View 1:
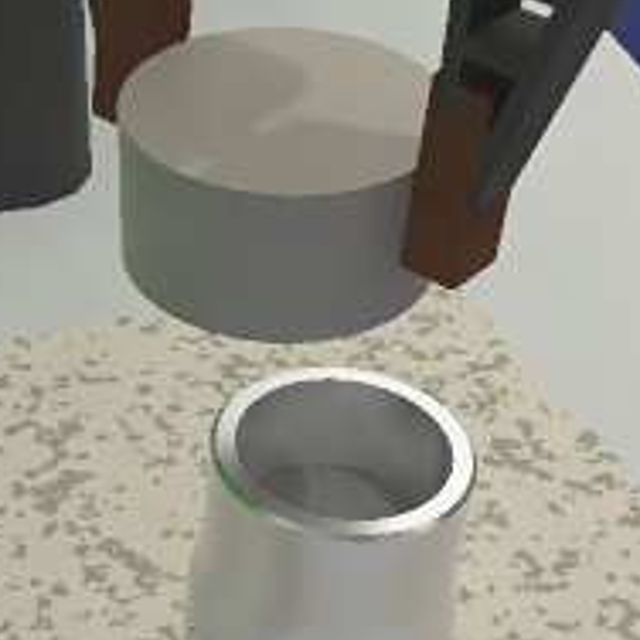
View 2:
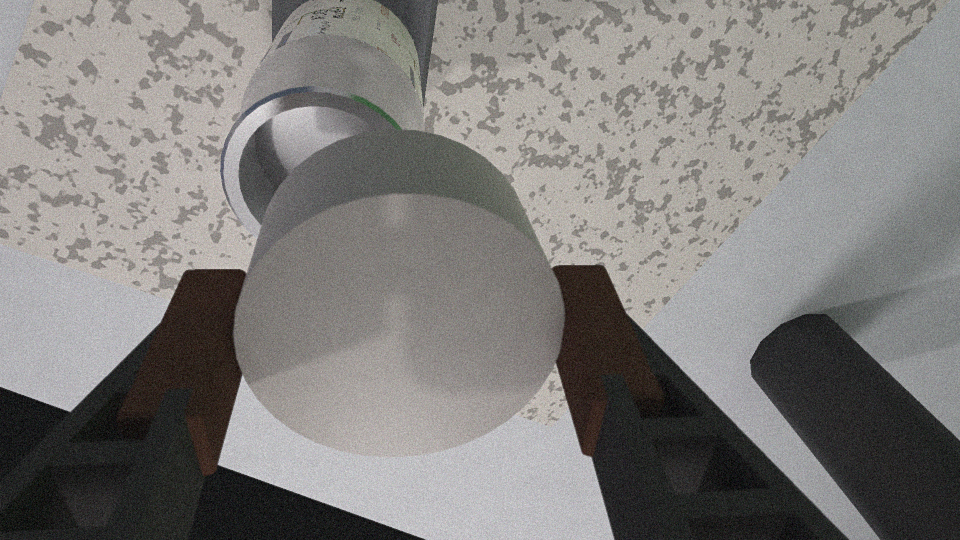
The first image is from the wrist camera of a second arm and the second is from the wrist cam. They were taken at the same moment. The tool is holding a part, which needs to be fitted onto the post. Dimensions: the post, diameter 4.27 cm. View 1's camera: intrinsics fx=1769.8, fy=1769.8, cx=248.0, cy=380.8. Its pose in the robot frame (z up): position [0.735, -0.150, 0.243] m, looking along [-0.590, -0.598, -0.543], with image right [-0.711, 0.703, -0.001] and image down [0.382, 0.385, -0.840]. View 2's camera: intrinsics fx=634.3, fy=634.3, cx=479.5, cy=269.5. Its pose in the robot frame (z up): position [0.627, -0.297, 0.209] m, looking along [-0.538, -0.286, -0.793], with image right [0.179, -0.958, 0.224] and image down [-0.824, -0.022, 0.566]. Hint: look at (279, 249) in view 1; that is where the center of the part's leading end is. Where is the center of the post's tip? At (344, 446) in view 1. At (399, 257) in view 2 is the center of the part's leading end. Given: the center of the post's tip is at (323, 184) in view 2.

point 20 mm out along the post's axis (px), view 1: (359, 345)
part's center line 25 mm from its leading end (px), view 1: (285, 105)
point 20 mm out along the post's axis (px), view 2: (312, 231)
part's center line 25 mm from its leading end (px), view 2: (405, 342)
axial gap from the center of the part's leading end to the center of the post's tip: 2.98 cm
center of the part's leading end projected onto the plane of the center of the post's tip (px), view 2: (398, 183)
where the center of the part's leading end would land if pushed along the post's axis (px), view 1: (262, 402)
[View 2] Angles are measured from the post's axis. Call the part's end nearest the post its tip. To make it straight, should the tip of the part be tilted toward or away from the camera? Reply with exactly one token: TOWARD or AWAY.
TOWARD
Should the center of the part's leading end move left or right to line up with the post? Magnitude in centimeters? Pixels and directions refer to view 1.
right, 1.40 cm
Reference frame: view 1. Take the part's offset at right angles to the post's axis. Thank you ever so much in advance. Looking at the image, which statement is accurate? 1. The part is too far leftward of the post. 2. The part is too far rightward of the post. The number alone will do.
1
